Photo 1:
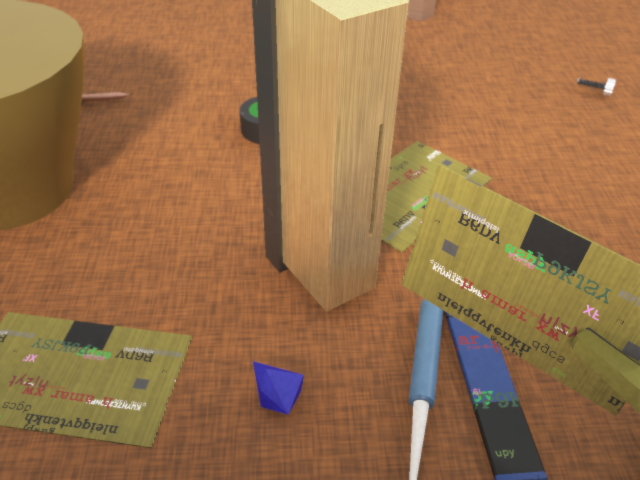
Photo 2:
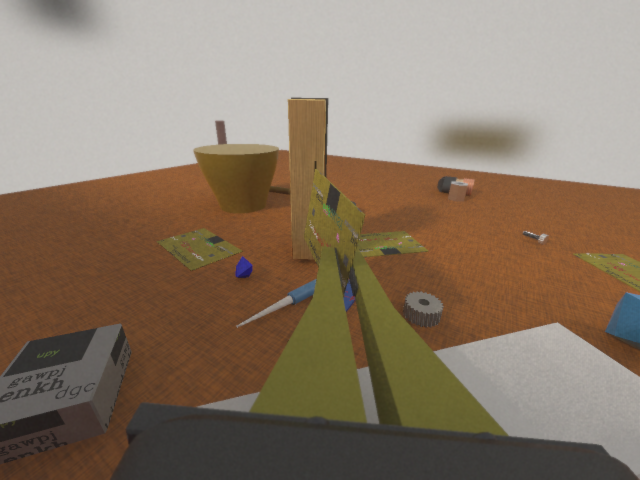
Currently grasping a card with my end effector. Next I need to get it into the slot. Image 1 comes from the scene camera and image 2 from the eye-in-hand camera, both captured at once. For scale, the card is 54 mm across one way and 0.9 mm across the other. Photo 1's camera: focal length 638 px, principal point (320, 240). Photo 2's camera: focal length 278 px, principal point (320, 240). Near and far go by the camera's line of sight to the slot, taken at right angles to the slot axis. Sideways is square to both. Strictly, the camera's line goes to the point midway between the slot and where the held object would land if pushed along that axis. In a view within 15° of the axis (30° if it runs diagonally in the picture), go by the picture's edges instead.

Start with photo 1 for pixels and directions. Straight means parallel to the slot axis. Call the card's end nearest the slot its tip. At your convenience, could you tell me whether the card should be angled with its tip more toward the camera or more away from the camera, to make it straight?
Away
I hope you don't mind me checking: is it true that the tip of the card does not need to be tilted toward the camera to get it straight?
Yes
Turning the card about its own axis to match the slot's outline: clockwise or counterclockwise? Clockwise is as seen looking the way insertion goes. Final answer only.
Counterclockwise
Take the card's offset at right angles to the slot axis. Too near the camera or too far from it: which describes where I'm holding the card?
Too near the camera.
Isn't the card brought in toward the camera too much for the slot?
Yes
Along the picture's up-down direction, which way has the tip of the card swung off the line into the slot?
Downward
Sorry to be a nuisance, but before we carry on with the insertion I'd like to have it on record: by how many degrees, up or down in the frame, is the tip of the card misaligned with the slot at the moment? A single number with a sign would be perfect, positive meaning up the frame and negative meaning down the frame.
-11°
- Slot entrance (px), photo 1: (375, 184)
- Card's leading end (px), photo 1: (418, 228)
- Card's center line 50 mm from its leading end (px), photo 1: (546, 299)
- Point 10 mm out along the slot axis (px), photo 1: (391, 197)
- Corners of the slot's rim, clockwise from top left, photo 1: (379, 126), (383, 124), (372, 234), (369, 235)
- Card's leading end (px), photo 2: (309, 204)
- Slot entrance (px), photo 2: (315, 194)
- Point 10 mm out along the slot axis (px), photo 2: (314, 197)
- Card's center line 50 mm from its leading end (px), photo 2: (329, 234)
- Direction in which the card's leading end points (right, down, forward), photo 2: [-0.27, -0.46, 0.85]
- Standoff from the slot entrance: 29.1 mm
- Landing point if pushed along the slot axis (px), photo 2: (311, 194)
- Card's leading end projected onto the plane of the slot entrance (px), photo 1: (370, 186)
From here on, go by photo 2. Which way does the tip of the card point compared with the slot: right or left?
Left
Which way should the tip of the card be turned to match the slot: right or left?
Right
